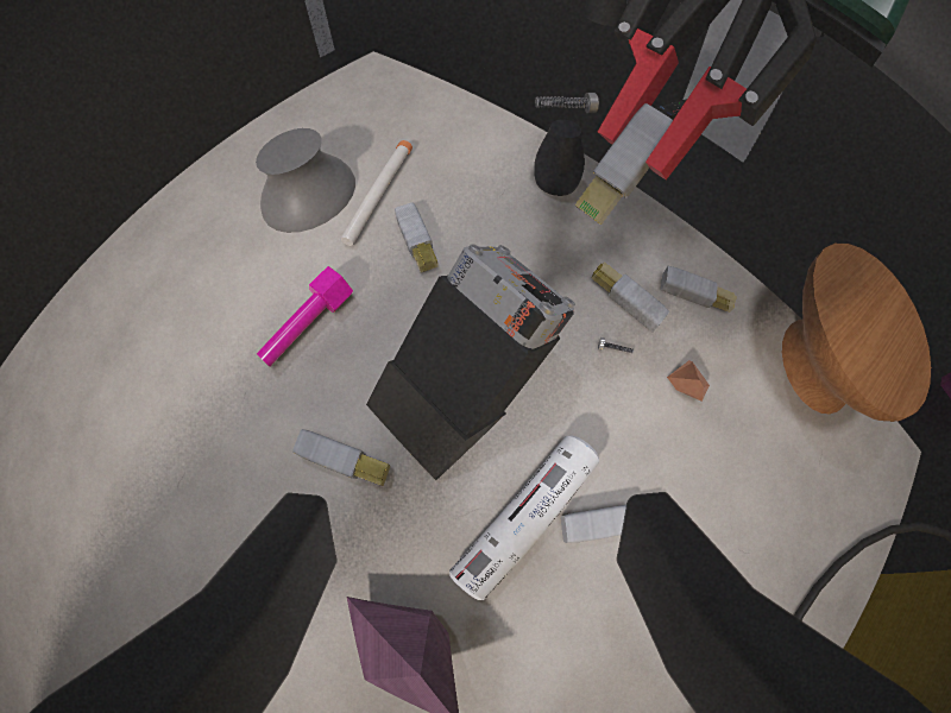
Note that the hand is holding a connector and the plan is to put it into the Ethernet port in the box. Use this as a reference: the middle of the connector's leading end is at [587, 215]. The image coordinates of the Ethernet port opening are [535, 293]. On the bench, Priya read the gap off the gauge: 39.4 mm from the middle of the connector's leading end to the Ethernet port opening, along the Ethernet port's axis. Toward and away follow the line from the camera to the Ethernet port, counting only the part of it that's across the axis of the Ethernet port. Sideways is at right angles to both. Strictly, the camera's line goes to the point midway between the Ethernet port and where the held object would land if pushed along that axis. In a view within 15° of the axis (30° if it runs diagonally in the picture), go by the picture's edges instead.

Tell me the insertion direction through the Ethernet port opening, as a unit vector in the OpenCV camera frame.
[-0.48, 0.73, 0.48]
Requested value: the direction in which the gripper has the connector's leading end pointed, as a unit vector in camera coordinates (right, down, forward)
[-0.54, 0.74, 0.40]
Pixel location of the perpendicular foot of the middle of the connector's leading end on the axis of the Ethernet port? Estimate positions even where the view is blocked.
[588, 215]
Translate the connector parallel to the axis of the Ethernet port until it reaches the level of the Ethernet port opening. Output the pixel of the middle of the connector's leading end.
[535, 293]
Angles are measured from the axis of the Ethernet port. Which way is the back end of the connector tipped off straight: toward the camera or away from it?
The back end is tipped away from the camera.
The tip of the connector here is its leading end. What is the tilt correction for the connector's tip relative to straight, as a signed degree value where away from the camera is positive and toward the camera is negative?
+5°
